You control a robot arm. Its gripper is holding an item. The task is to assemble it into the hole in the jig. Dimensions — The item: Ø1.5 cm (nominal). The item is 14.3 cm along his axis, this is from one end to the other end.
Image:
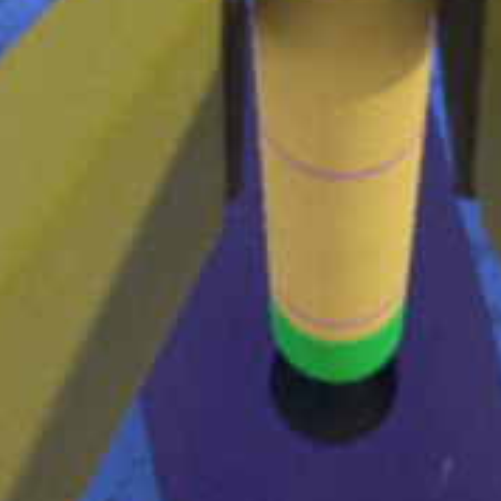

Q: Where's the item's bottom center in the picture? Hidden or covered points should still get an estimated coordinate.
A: (337, 321)
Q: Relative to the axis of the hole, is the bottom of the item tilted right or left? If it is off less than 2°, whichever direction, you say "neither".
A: neither
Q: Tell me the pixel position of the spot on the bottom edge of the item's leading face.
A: (337, 375)
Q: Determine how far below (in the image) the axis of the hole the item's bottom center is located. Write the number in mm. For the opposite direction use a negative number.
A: -4.0
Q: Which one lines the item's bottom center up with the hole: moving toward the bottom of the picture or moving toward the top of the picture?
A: down
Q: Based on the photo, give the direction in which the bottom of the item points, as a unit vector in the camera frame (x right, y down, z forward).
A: [0.02, 0.54, 0.84]
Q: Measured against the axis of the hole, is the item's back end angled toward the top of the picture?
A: yes
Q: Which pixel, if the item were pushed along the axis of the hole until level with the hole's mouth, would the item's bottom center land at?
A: (332, 345)
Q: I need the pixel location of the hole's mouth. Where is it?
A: (333, 376)
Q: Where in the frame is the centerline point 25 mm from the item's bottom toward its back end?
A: (338, 237)
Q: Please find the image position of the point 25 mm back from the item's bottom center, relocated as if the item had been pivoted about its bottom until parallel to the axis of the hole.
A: (343, 289)
